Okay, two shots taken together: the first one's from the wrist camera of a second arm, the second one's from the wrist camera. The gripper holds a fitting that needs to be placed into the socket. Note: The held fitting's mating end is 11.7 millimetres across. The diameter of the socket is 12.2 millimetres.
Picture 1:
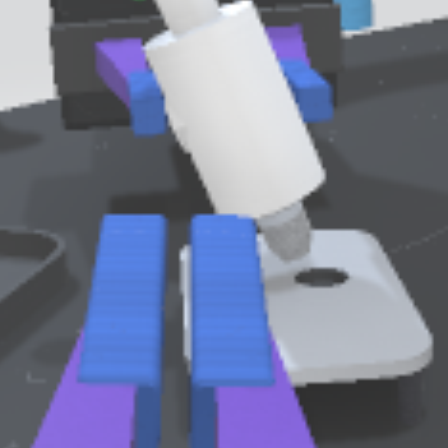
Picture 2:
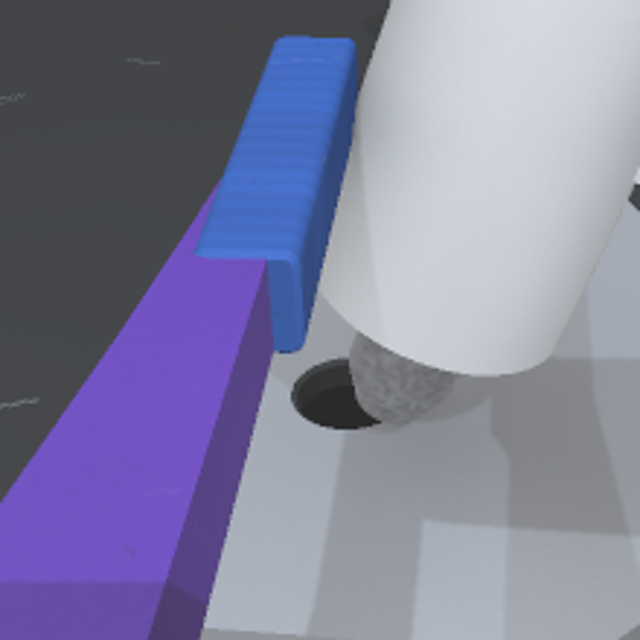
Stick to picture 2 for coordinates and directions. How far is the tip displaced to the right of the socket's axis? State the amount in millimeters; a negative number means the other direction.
4.2

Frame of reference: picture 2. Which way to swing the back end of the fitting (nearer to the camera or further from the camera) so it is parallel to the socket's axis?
further

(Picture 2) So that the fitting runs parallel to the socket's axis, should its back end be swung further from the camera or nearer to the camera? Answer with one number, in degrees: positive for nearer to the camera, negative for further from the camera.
-4

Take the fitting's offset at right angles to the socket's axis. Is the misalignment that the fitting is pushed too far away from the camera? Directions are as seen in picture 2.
No

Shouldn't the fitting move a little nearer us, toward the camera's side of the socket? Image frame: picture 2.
No

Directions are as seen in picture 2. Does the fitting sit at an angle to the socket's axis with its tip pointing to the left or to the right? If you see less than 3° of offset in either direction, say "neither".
left
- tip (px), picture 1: [296, 254]
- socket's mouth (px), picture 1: [322, 277]
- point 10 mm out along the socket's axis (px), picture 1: [320, 238]
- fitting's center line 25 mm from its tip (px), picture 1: [258, 163]
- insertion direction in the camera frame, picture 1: [0.09, 0.94, 0.33]
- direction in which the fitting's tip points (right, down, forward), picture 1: [0.42, 0.87, 0.27]
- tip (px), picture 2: [388, 400]
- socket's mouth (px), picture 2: [350, 392]
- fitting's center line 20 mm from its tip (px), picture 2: [448, 254]
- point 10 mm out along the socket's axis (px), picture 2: [346, 317]
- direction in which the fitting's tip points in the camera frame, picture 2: [-0.31, 0.83, 0.46]
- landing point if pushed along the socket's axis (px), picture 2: [389, 430]
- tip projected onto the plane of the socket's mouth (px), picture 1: [297, 269]

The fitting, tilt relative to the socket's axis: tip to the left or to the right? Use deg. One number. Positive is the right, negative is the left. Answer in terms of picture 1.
19

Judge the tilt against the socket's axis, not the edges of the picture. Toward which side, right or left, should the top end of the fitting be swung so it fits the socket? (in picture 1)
right
